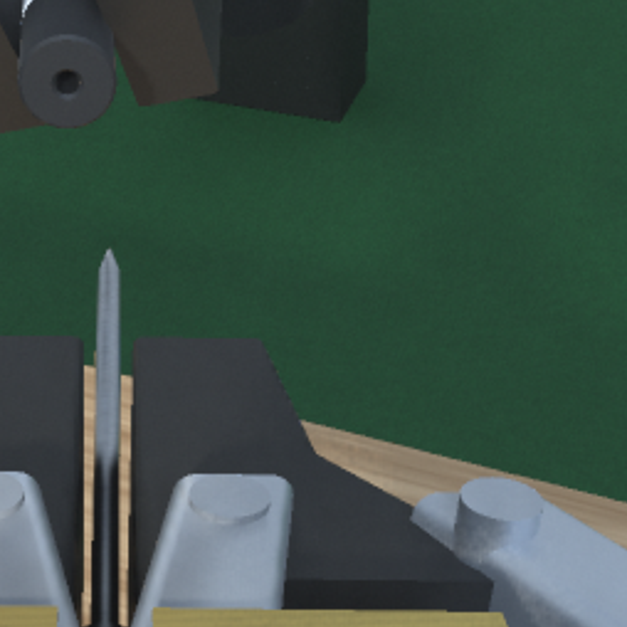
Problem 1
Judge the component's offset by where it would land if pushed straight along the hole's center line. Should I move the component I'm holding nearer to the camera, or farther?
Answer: I should move it nearer.
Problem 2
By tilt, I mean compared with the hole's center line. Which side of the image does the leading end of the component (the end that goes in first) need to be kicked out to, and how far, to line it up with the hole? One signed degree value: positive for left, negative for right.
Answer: 2°
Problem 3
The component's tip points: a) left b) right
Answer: b
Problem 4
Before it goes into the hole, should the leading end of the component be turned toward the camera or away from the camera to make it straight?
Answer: away
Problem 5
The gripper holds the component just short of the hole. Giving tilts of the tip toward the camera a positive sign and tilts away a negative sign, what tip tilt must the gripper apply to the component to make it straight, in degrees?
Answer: -13°
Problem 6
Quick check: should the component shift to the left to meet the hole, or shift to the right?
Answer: It should shift to the left.
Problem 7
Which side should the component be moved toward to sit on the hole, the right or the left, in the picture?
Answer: left
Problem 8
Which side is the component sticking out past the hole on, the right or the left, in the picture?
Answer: right
